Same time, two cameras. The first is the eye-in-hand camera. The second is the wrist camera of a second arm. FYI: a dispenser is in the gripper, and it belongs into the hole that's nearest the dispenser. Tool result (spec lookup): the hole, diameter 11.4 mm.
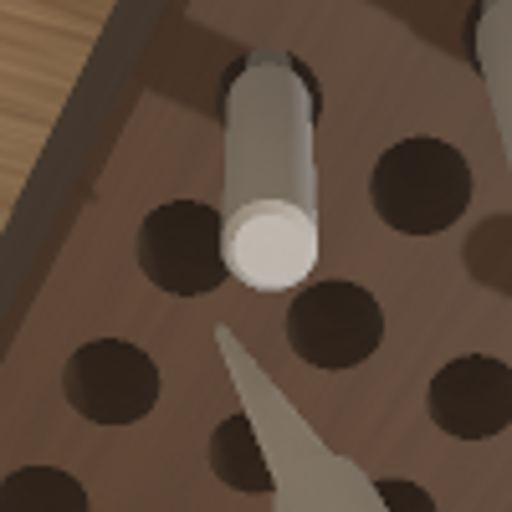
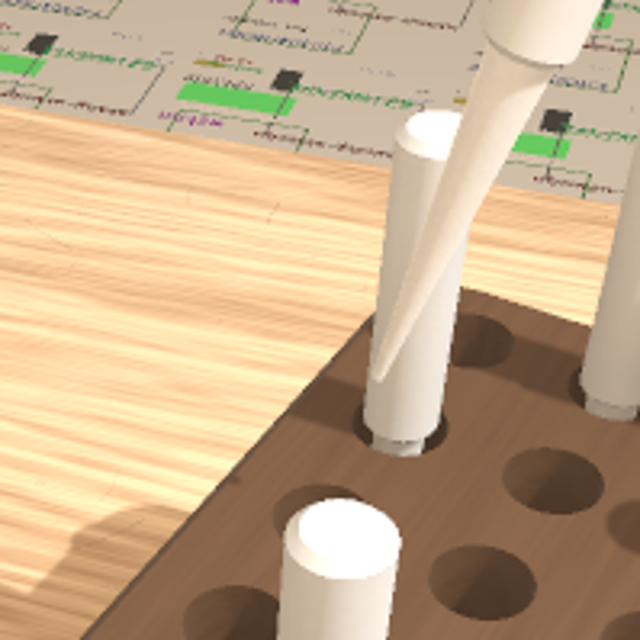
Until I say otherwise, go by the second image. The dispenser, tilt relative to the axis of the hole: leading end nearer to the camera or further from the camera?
Nearer
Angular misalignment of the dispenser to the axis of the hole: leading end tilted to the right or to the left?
Left
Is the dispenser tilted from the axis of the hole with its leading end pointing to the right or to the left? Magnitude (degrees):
Left, 14.8°
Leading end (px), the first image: [219, 330]
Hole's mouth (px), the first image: [186, 248]
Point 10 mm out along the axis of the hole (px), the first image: [183, 287]
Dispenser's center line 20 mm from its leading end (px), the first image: [271, 415]
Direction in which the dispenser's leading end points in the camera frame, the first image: [-0.31, -0.55, 0.78]
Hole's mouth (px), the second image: [323, 518]
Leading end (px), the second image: [377, 376]
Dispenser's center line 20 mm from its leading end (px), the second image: [453, 207]
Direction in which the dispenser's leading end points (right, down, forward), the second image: [-0.23, 0.67, 0.71]
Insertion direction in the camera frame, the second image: [0.03, 0.68, 0.73]
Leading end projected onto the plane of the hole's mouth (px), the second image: [360, 520]
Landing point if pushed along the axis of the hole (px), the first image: [223, 250]
